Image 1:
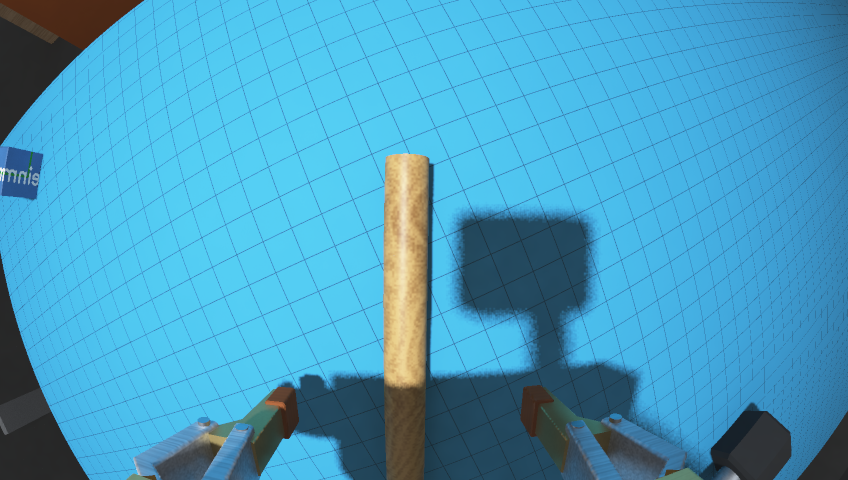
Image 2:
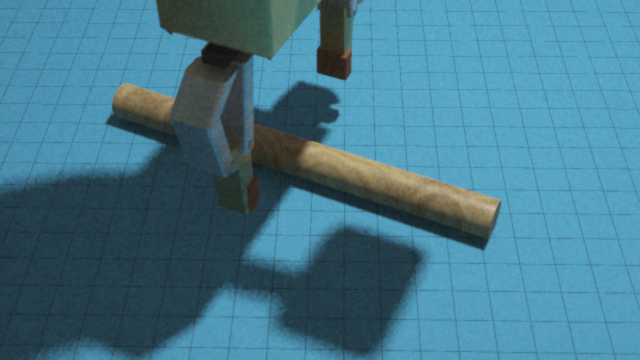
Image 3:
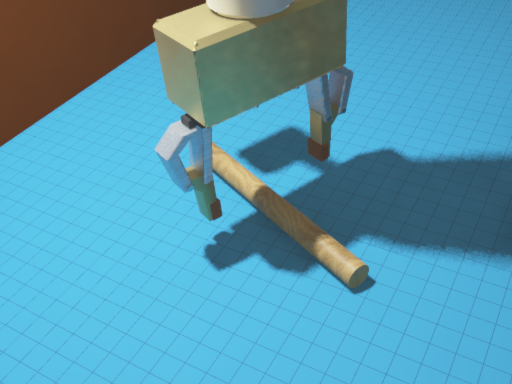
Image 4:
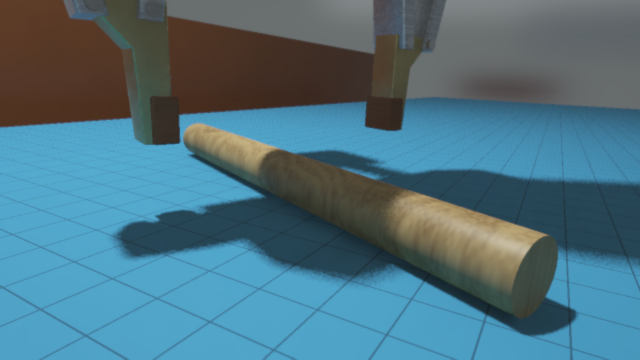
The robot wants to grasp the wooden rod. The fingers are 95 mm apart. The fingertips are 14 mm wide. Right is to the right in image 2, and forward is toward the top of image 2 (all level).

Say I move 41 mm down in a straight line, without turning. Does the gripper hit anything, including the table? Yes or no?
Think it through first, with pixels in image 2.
Path of the gripper's tip: (290, 131) to (293, 191)
Height above the table: 27 mm to -15 mm
After 27 mm, a finger hits the table at (226, 241).
Answer: Yes
